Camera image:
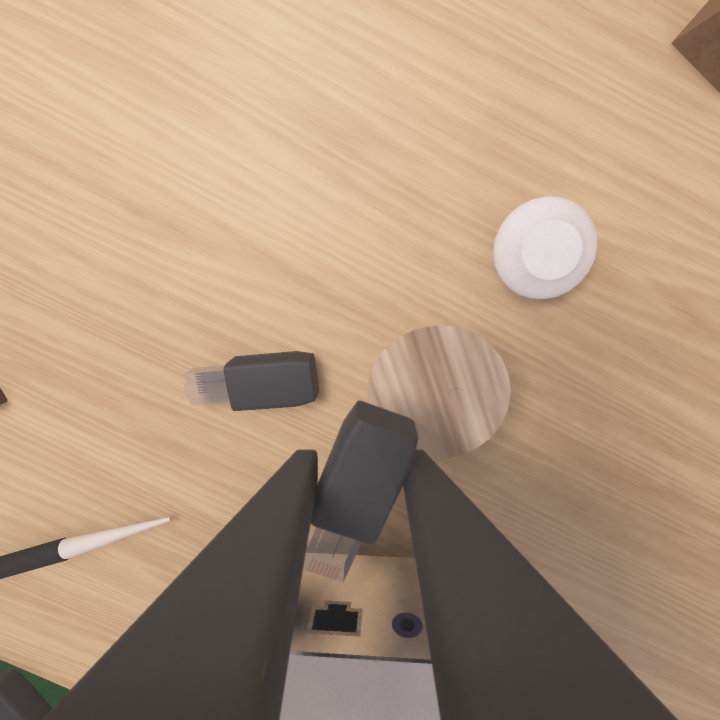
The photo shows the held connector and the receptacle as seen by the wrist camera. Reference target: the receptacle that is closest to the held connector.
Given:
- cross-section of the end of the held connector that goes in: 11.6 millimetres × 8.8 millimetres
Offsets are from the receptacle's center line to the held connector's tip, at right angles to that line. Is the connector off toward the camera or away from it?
toward

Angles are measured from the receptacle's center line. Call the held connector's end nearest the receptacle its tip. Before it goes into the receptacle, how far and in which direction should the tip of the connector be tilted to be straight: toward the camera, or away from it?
4° toward the camera

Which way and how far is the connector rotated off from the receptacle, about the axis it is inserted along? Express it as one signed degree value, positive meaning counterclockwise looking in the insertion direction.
+4°

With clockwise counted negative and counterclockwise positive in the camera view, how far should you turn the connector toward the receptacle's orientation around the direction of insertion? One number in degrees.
-4°

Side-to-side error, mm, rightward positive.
-3.2 mm

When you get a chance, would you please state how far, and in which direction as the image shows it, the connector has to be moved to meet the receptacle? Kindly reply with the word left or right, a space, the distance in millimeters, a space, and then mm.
right 3.2 mm

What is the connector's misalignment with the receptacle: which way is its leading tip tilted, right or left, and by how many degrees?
Left, 21 degrees

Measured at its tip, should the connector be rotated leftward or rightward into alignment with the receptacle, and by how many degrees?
Rightward, 21°
